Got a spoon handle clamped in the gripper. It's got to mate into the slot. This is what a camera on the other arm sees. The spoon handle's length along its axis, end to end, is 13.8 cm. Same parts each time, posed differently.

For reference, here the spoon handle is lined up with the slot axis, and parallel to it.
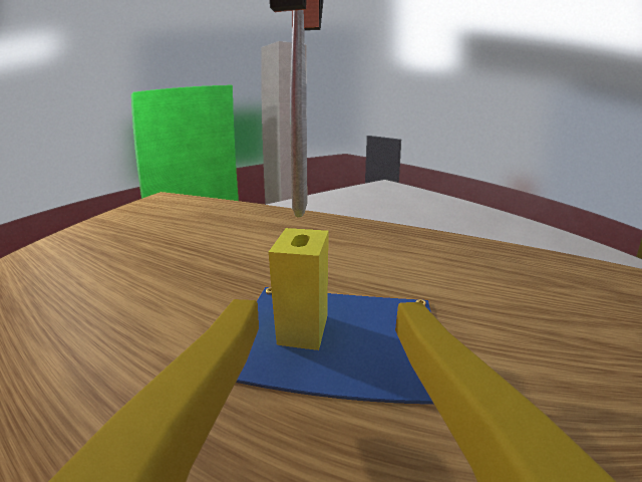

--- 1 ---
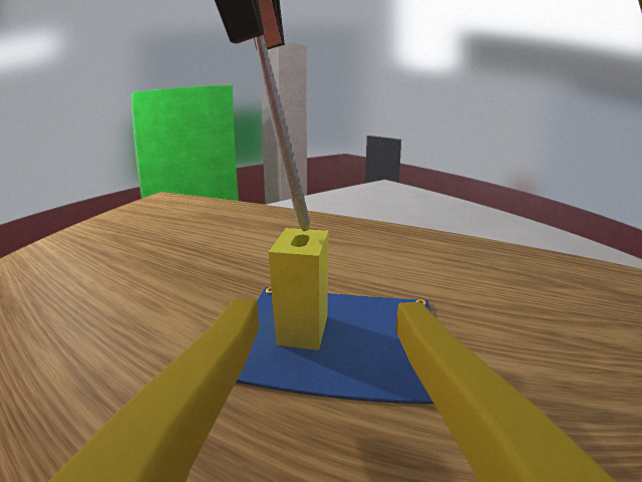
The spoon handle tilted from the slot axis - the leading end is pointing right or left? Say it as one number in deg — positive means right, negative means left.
+12.2

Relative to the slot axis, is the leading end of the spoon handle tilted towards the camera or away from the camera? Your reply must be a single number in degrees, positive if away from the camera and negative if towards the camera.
+0.2

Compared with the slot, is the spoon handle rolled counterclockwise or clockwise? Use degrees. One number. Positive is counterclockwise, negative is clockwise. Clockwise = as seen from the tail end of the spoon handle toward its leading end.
+21.8

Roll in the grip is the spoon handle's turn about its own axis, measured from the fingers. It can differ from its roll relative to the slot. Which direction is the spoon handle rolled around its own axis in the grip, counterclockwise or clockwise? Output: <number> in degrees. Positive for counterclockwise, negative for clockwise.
+21.8
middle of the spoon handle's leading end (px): (305, 228)
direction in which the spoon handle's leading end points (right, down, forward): [0.21, 0.89, 0.40]

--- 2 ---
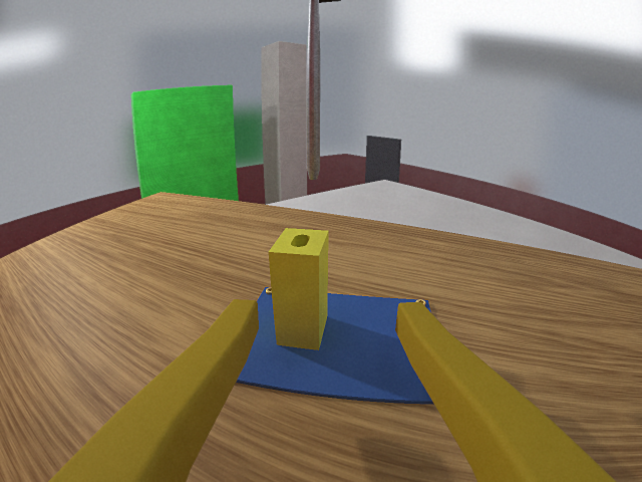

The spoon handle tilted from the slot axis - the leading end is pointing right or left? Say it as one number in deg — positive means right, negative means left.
-0.3

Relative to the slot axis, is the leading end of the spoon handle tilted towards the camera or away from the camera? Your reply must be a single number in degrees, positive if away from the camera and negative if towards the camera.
-4.0

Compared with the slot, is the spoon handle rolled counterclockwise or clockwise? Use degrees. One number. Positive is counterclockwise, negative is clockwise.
+13.7
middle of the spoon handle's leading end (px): (313, 178)
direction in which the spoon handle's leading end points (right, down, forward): [-0.01, 0.94, 0.33]

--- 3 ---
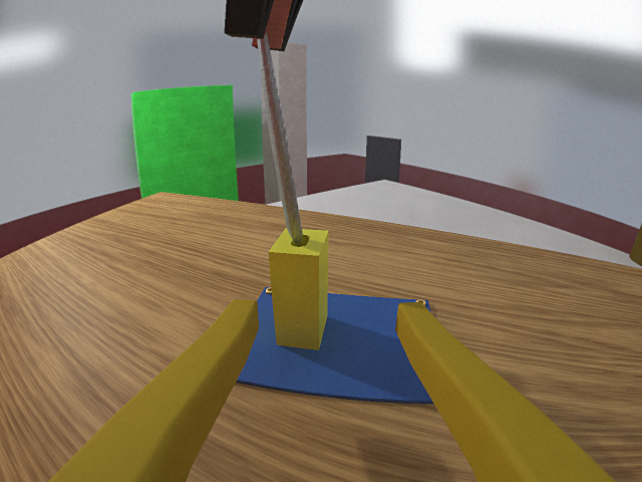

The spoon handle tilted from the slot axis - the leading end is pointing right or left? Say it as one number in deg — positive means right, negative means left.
+7.7

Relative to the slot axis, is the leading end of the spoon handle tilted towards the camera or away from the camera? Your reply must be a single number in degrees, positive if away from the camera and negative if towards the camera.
+6.2

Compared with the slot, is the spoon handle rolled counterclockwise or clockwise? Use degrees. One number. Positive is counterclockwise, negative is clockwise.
+29.5

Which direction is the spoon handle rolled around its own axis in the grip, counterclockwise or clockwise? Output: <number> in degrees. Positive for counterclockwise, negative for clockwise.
+29.1
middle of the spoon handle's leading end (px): (296, 239)
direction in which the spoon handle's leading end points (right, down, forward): [0.12, 0.86, 0.50]

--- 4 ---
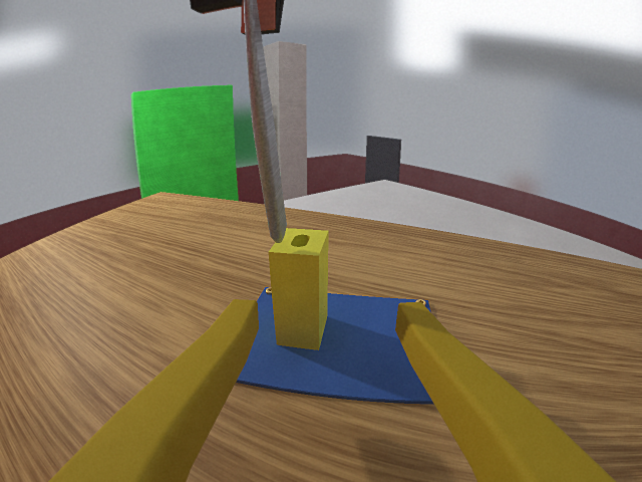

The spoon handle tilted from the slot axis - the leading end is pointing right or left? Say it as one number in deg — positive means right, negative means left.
+4.4

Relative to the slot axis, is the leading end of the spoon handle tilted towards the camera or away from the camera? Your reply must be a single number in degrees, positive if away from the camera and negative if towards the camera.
+14.0

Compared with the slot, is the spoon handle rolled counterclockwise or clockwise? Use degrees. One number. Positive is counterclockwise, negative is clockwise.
-1.1
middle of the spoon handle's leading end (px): (279, 238)
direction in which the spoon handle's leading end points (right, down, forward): [0.05, 0.79, 0.61]

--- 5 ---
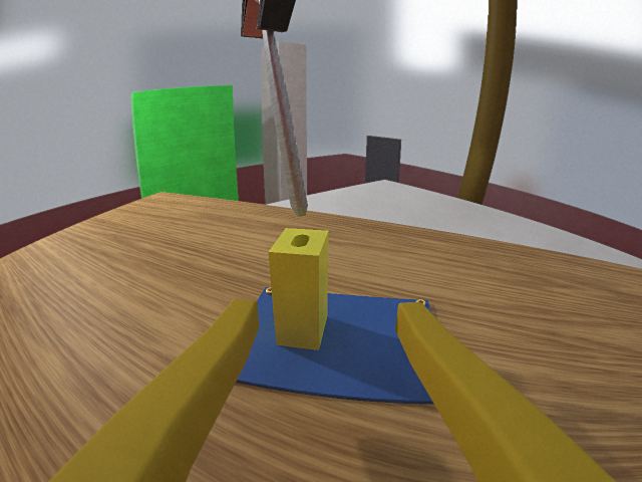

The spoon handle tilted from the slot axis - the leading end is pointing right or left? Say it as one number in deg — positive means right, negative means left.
+9.5

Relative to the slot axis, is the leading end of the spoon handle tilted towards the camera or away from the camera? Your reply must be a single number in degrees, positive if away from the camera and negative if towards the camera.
-7.6

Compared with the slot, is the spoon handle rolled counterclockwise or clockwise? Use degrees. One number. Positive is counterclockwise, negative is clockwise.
+35.0

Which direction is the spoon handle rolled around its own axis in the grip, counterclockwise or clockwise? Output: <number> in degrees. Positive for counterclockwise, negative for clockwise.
+1.8
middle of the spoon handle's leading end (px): (300, 215)
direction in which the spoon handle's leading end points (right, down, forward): [0.17, 0.95, 0.28]

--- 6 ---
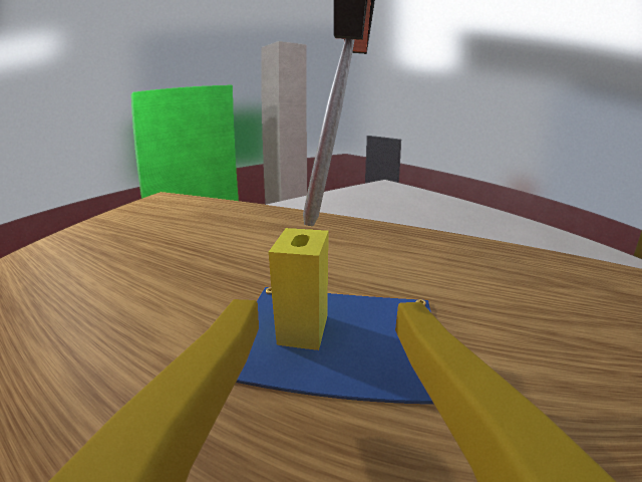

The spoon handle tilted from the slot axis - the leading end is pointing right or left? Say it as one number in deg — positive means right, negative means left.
-12.9

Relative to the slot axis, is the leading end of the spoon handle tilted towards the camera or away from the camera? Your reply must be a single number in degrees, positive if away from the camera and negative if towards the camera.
-17.0

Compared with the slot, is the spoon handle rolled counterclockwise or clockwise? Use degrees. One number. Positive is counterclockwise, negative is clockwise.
-1.7

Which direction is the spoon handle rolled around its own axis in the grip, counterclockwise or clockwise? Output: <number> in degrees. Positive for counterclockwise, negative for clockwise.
-1.5
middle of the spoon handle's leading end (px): (308, 225)
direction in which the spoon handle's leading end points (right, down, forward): [-0.21, 0.97, 0.10]

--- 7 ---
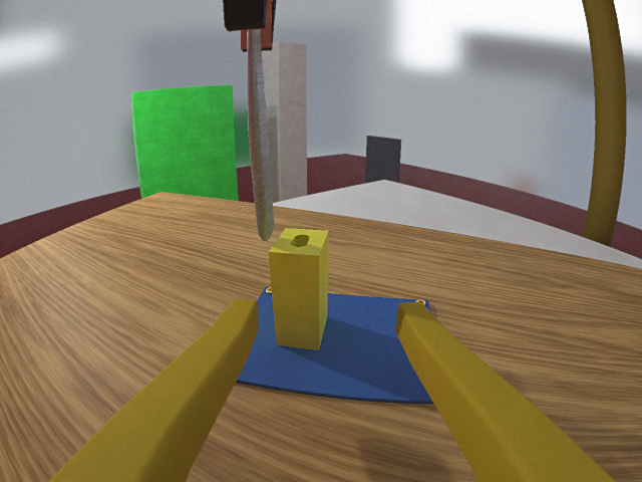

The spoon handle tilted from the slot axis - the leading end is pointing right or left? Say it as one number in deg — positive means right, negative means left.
+1.1

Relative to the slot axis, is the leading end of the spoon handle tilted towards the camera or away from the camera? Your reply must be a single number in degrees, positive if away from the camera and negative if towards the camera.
+9.3

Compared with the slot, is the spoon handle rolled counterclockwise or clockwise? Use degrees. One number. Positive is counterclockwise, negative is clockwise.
-3.1

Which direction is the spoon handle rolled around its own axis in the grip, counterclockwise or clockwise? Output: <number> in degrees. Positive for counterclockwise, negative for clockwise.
-16.8
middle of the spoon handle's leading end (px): (267, 236)
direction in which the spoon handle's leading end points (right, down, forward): [0.00, 0.84, 0.54]
